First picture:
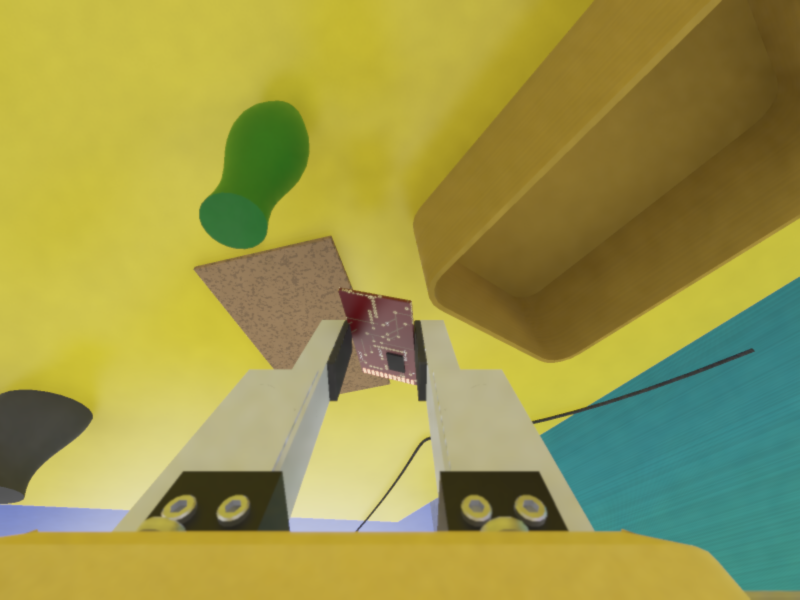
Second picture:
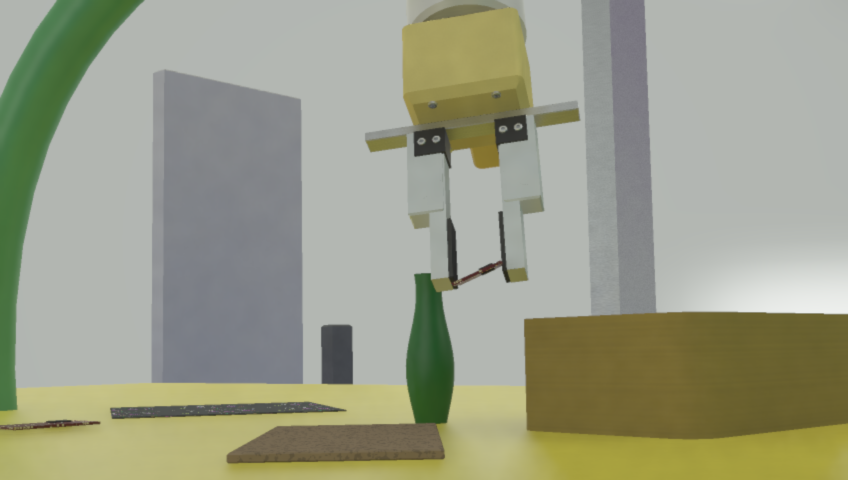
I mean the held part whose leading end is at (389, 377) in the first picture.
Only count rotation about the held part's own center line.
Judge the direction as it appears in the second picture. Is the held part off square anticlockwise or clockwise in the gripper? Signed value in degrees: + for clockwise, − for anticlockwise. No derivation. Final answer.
-18

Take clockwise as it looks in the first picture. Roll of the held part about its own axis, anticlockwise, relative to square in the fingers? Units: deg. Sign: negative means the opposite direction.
-18

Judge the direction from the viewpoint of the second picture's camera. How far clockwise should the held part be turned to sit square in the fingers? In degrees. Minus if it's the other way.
18

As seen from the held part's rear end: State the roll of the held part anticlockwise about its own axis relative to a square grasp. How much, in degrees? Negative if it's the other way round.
-18
